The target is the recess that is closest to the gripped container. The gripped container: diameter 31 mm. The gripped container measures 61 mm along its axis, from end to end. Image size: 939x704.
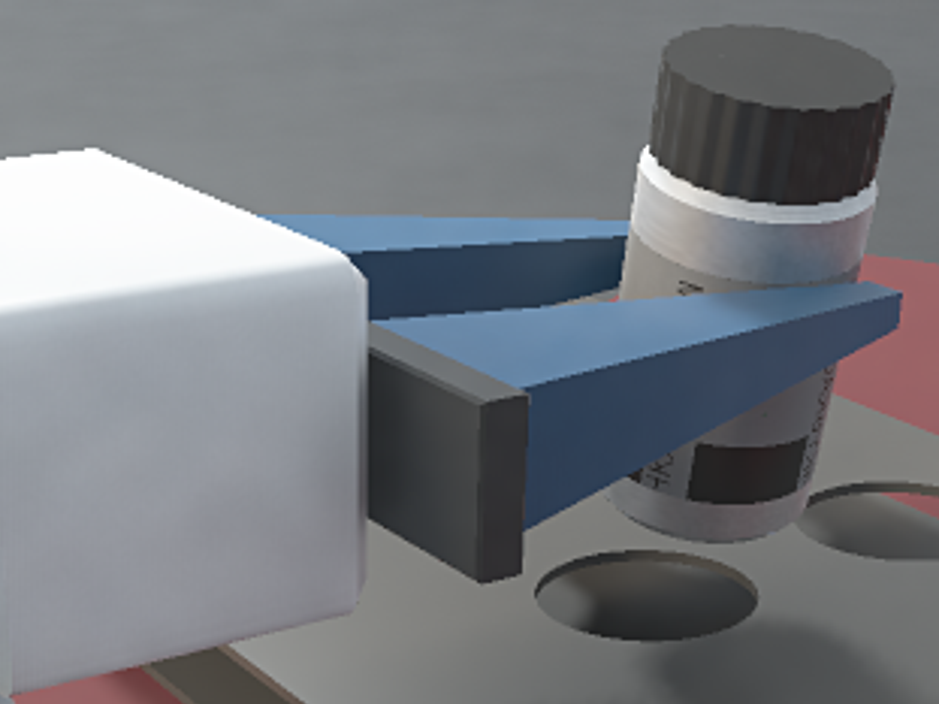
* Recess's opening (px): [646, 593]
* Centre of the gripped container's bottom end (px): [698, 494]
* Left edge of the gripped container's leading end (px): [605, 482]
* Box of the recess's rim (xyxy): [534, 550, 758, 641]
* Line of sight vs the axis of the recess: 66 degrees
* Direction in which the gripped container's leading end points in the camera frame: [-0.08, 0.76, 0.65]
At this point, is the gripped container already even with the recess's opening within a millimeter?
No
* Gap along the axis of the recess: 17 mm
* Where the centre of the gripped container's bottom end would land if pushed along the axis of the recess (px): [692, 601]
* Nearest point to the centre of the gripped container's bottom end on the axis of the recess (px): [650, 487]
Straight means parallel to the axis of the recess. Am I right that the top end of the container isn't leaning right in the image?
No
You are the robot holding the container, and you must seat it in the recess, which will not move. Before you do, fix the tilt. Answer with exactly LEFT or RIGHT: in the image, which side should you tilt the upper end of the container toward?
LEFT
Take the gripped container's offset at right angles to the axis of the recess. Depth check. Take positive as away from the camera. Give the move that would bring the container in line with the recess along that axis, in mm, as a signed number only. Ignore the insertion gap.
+2
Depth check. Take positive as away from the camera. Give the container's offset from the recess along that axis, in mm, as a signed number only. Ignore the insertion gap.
-2
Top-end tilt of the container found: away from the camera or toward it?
The top end is tilted 8° toward the camera.
